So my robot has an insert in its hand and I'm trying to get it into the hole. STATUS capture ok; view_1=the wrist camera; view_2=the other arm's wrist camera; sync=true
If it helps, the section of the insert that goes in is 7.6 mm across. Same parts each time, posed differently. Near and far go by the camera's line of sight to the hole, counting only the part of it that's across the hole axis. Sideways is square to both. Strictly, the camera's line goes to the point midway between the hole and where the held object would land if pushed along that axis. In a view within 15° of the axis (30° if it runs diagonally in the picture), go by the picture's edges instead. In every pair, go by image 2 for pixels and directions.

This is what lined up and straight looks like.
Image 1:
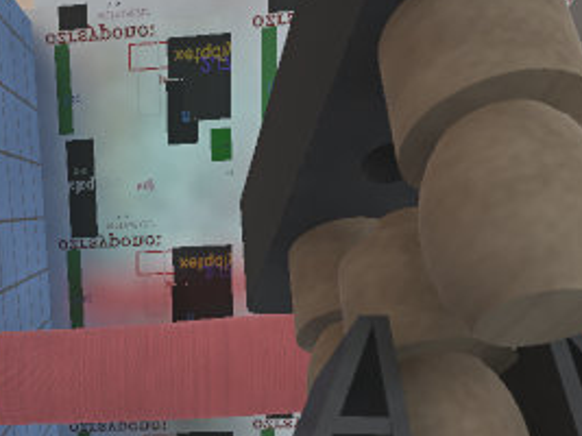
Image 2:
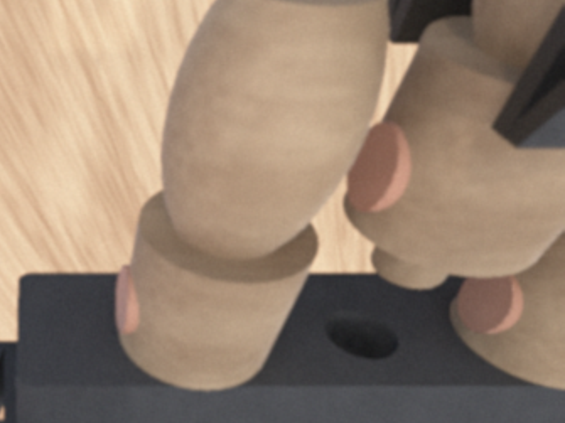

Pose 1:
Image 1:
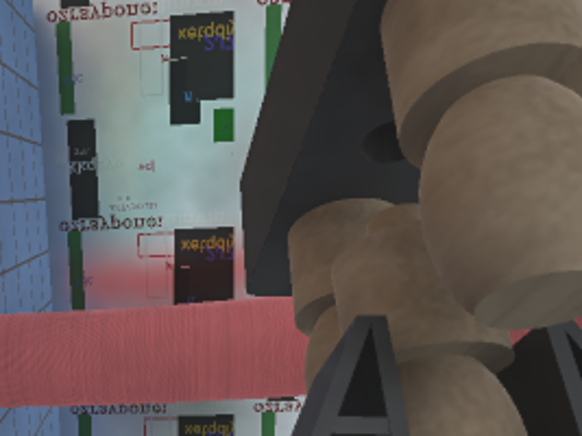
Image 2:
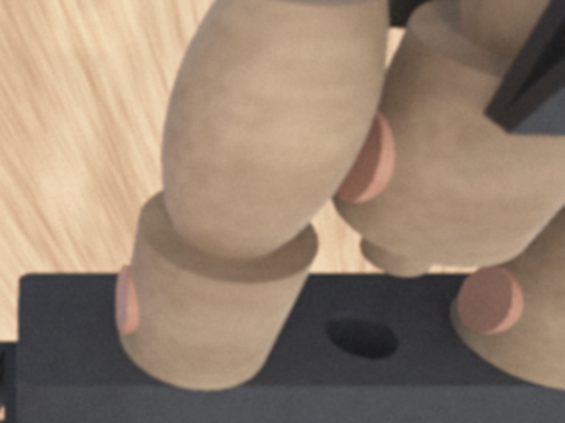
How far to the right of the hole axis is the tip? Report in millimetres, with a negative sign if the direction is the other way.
-1.6
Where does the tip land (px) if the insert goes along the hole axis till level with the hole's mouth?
(346, 330)
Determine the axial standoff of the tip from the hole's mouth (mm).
11.6 mm

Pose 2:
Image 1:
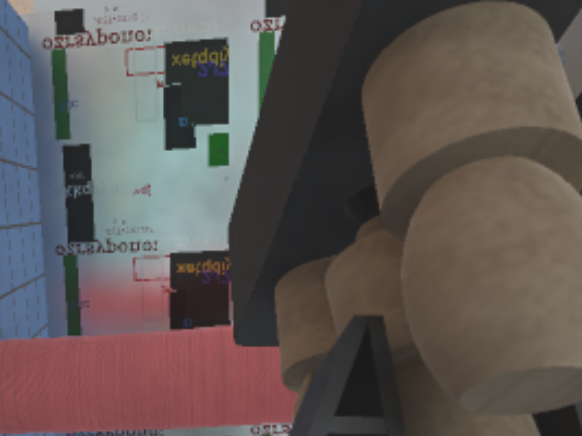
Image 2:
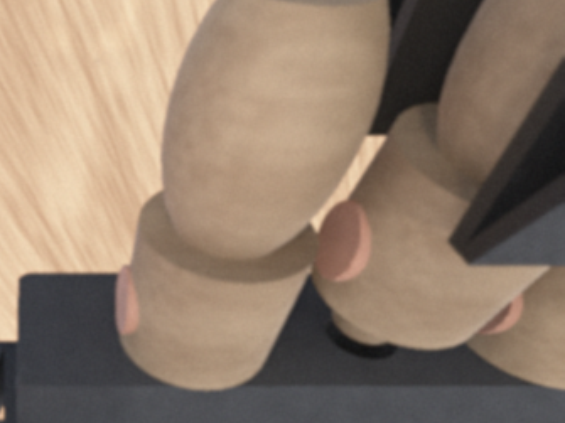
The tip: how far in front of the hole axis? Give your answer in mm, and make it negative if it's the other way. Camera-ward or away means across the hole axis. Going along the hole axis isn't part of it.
1.6
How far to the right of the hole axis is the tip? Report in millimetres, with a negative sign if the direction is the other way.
-0.7
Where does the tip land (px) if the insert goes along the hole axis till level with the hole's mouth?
(350, 338)
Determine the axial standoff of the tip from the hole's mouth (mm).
3.1 mm

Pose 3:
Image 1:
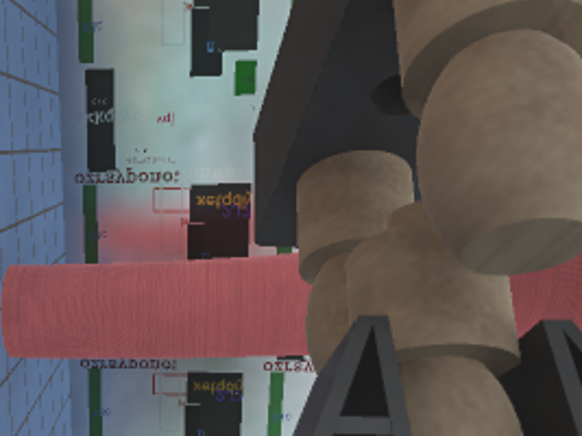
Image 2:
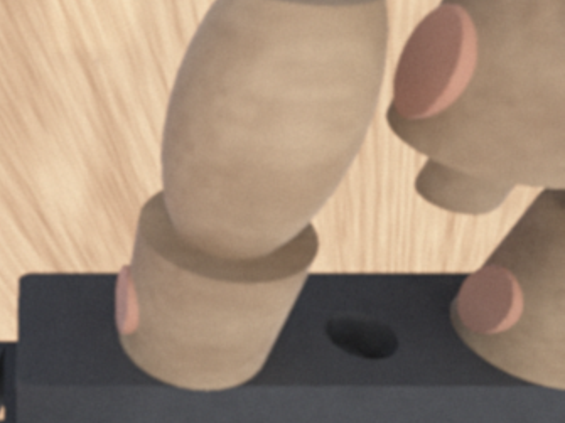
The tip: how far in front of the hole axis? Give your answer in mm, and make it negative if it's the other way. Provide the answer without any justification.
0.4
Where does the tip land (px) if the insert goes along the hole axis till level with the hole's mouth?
(360, 336)
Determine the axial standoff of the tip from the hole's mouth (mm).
19.4 mm
